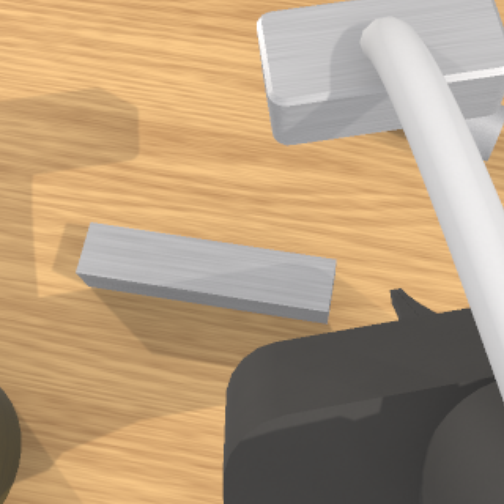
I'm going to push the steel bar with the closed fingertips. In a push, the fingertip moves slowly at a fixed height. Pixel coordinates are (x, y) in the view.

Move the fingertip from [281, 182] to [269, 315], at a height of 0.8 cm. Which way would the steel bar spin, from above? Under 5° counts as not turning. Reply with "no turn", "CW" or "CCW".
CW
